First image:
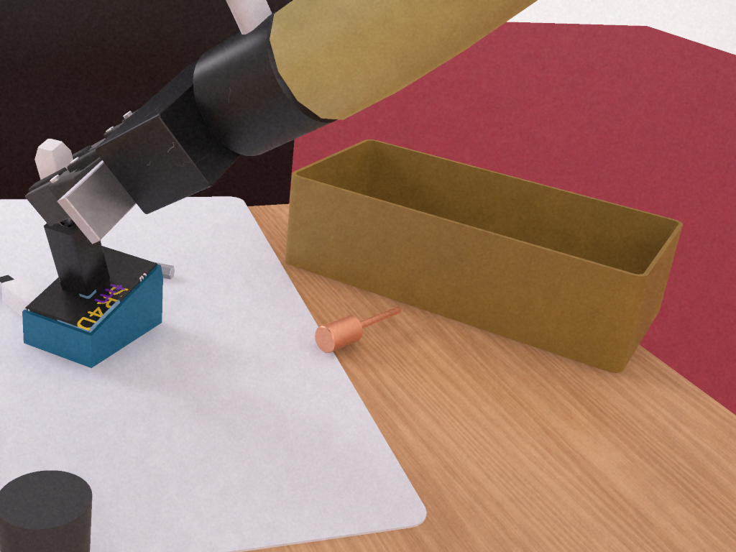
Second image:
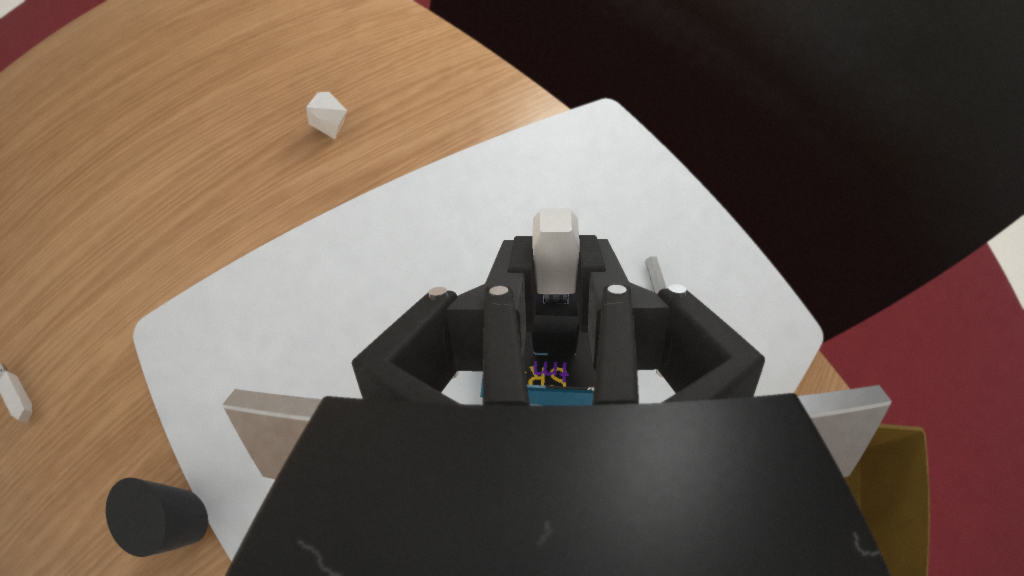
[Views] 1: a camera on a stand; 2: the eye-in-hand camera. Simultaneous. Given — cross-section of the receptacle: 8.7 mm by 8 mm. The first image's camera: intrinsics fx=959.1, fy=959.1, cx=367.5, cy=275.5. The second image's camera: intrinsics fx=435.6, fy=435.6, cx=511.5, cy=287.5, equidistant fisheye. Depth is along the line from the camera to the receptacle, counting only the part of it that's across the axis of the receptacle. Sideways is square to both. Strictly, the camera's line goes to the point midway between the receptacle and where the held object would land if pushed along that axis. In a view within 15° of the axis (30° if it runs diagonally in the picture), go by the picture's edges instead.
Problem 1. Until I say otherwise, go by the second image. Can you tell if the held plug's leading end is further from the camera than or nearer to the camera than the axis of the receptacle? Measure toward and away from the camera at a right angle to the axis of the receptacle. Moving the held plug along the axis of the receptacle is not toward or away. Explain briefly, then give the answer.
The second image: tip at (555, 294), receptacle at (556, 293)
The first image: tip at (70, 219), receptacle at (69, 220)
Let g be the gap along the axis, d the offset away from the second image's camera, and s the offset to the right in the second image
s ≈ -0.1 mm
In the second image it looks -0.5 mm out along the axis: 0.47 g + 0.88 d = -0.5
In the first image it looks 0.6 mm out along the axis: 0.82 g + 0.41 d + 0.4 s = 0.6
Solving: g = 1.5 mm, d = -1.3 mm
Final answer: nearer
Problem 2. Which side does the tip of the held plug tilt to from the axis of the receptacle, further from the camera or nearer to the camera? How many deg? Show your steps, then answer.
If it were straight, the held plug would be seen about 28° from end-on
It's seen about 28° from end-on
Its tail end leans 28 - 28 = 0°
Final answer: 0°
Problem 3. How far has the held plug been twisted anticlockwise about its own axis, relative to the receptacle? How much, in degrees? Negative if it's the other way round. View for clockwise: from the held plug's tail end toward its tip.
+3
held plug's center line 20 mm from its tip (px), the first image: (61, 187)
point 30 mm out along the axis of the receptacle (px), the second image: (556, 248)
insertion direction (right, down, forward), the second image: [0.08, 0.48, 0.87]
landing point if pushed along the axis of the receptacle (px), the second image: (555, 296)
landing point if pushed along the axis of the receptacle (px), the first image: (71, 221)
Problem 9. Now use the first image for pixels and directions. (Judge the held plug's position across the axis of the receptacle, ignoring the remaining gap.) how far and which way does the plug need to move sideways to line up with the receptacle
0.8 mm left
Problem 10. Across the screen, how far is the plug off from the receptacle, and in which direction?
0.8 mm to the right
